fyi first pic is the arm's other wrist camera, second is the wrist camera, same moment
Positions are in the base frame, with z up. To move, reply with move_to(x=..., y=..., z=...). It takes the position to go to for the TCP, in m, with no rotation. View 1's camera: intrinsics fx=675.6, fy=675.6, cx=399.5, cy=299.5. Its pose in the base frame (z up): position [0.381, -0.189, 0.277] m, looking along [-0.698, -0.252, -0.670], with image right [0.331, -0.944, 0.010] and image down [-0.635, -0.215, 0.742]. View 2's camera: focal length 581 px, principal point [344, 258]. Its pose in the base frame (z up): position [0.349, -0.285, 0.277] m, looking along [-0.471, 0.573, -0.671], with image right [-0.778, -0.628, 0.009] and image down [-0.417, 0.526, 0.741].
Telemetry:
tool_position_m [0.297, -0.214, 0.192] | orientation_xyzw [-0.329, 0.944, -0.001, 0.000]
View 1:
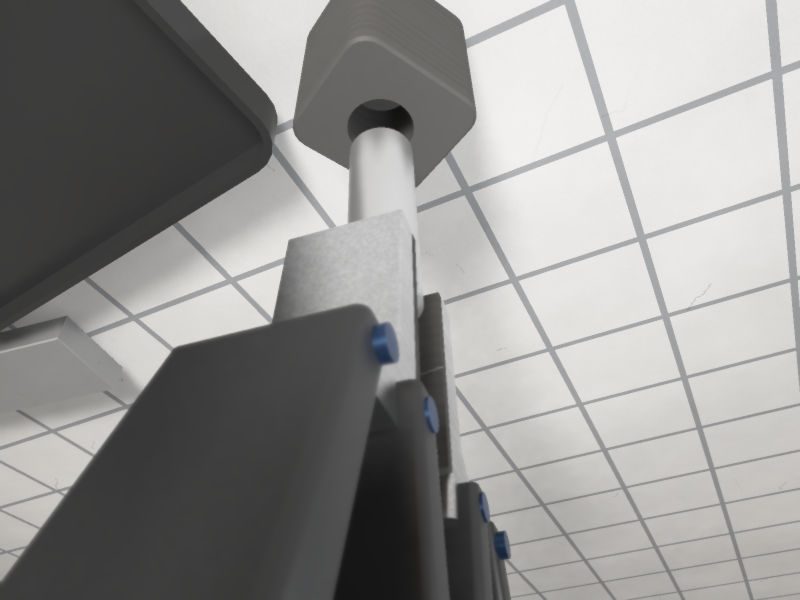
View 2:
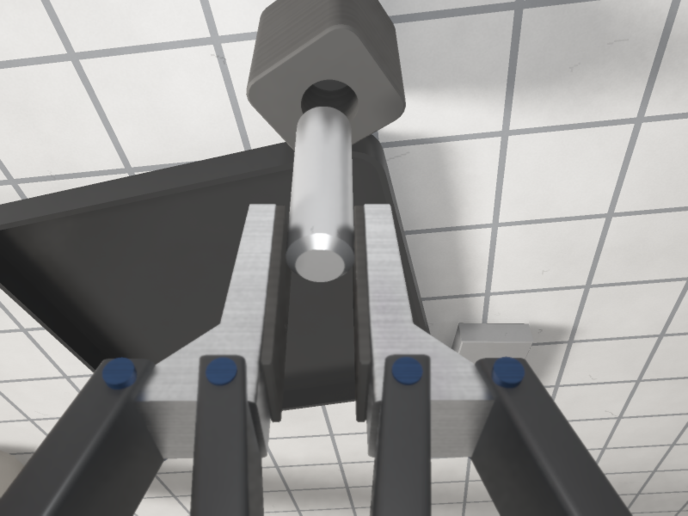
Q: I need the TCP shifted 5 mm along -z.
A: move_to(x=0.297, y=-0.214, z=0.187)

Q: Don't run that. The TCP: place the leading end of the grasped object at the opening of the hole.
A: move_to(x=0.295, y=-0.214, z=0.182)

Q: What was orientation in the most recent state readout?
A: [-0.329, 0.944, -0.001, 0.000]
